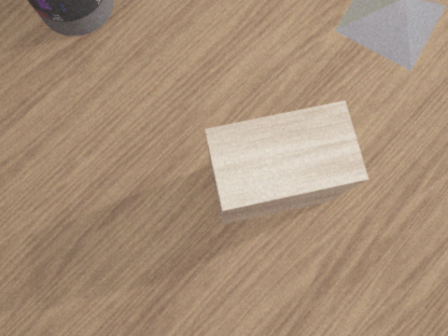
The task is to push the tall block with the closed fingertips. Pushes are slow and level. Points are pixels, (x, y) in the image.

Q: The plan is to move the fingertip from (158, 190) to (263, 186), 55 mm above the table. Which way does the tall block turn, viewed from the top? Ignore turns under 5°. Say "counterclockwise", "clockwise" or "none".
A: counterclockwise
